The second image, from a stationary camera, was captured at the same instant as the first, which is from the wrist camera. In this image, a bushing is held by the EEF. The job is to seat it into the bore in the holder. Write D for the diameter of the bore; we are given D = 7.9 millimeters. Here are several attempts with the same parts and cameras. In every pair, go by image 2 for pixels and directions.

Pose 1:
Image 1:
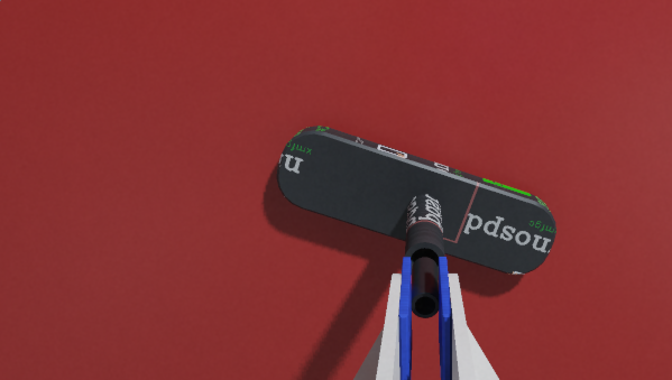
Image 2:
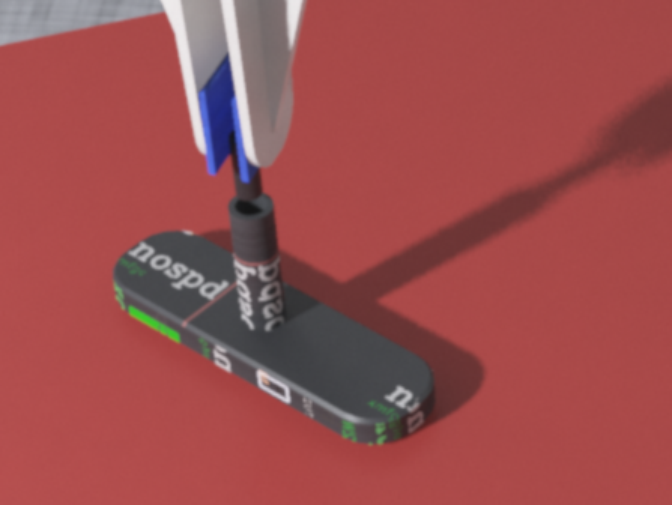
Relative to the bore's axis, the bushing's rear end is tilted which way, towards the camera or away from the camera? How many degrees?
0 deg
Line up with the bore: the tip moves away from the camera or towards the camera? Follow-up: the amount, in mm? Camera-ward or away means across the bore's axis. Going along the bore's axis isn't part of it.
0.0 mm
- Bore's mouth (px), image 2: (250,205)
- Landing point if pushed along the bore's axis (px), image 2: (250,205)

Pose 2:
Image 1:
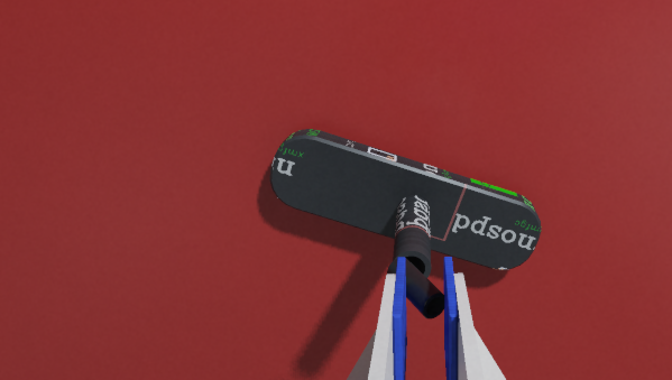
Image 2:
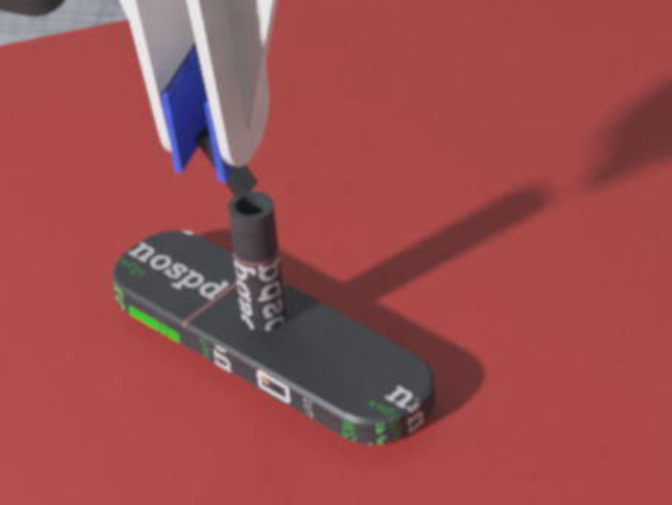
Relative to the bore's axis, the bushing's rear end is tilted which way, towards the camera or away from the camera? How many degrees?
19 deg away
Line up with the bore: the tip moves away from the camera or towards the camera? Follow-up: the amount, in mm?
7.7 mm away
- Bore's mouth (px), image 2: (250,205)
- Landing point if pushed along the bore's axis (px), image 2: (250,225)
